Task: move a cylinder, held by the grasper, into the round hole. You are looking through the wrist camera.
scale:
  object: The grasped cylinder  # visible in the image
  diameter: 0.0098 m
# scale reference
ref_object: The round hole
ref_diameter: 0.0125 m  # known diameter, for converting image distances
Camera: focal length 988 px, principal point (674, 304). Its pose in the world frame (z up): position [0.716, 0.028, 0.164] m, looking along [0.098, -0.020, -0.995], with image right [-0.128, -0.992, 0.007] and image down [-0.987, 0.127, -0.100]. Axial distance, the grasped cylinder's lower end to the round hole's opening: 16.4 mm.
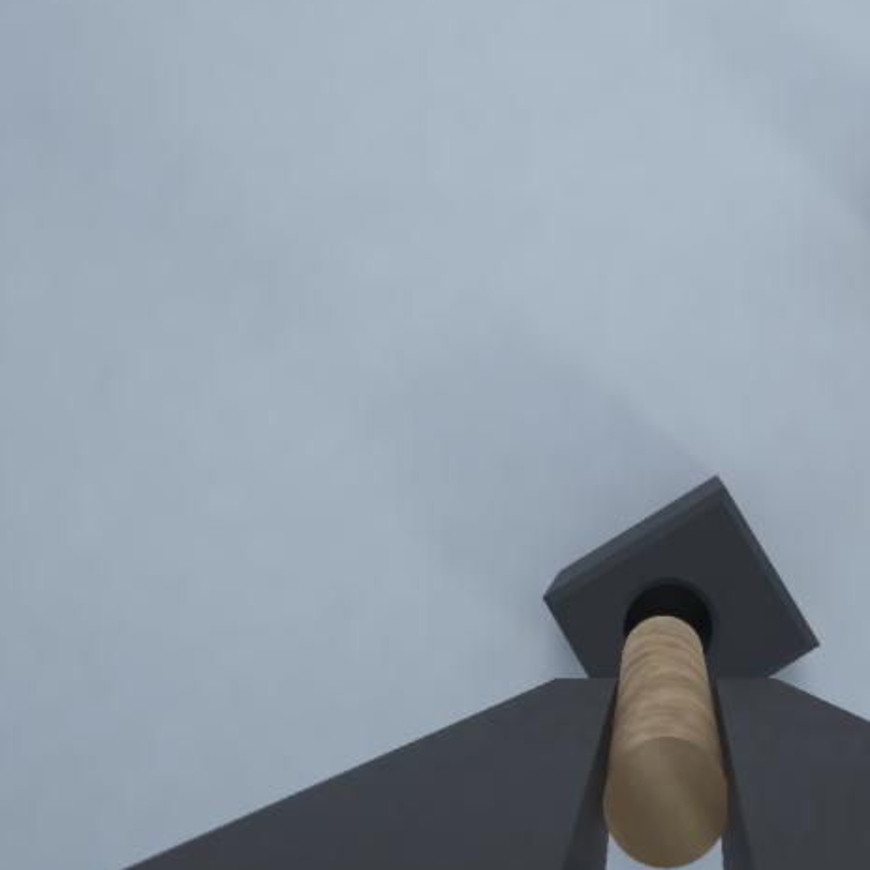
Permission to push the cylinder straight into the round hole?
Yes. It's lined up and straight, so push it straight in.
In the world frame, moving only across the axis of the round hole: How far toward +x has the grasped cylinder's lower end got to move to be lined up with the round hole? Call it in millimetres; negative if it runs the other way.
-0.7
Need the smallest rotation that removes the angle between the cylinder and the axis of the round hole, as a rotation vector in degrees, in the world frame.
[-1, 0, 0]
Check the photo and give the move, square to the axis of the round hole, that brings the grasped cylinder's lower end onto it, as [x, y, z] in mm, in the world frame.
[-0.7, -0.5, 0.0]
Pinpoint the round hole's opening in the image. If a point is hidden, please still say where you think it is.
(668, 631)
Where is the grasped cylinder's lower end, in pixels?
(662, 657)
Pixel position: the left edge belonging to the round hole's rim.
(622, 631)
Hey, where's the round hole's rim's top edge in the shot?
(668, 585)
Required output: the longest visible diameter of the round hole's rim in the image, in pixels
93 px
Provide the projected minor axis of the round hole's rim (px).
90 px
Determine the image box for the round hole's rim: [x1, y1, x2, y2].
[623, 585, 712, 677]
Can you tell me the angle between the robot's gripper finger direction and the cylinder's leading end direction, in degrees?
6 deg
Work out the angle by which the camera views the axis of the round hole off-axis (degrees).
13 deg
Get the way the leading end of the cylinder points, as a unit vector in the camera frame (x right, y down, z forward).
[-0.02, 0.10, 0.99]
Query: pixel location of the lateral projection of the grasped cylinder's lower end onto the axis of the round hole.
(668, 662)
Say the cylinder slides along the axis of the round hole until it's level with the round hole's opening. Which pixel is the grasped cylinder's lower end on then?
(663, 627)
